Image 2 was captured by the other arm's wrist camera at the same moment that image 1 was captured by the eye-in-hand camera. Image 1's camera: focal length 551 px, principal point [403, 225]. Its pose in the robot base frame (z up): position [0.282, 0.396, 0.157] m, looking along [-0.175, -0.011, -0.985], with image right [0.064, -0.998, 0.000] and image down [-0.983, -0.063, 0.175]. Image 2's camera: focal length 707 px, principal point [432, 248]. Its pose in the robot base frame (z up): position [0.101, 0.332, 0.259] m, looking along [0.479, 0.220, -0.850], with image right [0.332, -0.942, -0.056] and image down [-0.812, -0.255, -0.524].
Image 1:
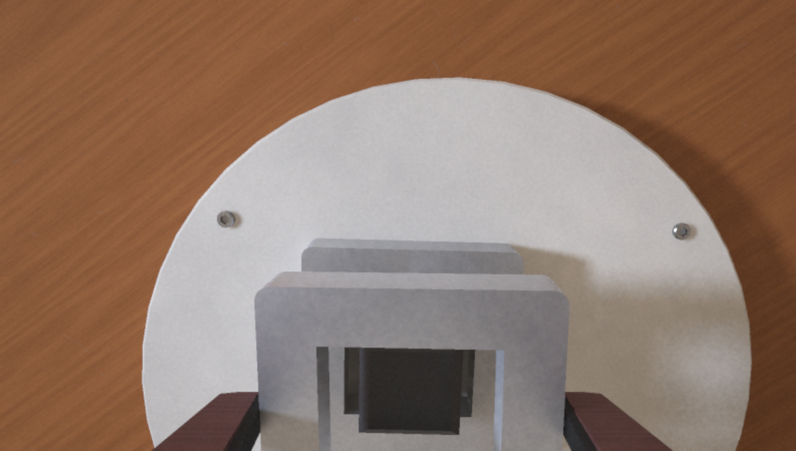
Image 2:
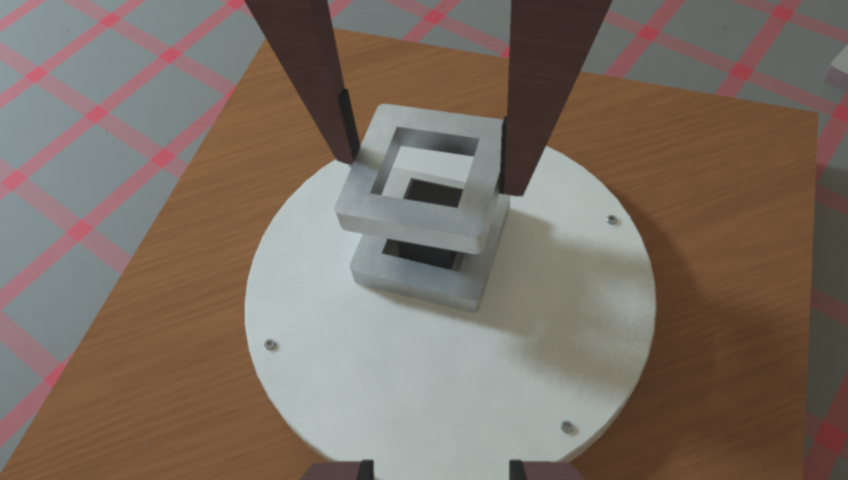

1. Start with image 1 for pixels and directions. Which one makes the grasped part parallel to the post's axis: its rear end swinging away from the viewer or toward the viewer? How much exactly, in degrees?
Away, 1 degree
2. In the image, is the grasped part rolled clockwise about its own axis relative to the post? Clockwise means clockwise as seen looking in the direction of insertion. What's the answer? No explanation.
No
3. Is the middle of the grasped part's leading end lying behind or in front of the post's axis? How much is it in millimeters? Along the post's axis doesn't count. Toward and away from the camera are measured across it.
In front, 1.7 mm
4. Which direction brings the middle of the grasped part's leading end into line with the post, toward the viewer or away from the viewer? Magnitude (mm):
Away, 1.7 mm
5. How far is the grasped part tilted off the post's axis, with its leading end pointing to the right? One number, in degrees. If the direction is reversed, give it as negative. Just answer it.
3
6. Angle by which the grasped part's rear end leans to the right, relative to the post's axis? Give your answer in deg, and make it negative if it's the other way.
-3
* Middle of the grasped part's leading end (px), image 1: [411, 405]
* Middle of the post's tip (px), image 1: [410, 391]
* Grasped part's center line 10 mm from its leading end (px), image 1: [409, 435]
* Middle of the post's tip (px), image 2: [429, 202]
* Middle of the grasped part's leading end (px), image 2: [429, 184]
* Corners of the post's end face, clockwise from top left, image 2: [414, 179], [457, 189], [444, 226], [399, 216]
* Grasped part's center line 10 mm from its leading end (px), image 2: [425, 165]
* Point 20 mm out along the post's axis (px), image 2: [425, 166]
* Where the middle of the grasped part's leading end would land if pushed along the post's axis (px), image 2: [430, 198]
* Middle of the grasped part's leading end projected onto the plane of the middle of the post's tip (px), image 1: [411, 383]
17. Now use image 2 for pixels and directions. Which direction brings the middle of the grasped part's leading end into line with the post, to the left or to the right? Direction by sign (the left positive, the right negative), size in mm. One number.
0.7
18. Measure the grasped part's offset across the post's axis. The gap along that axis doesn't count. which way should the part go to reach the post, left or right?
left
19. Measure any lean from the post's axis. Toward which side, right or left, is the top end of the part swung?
left
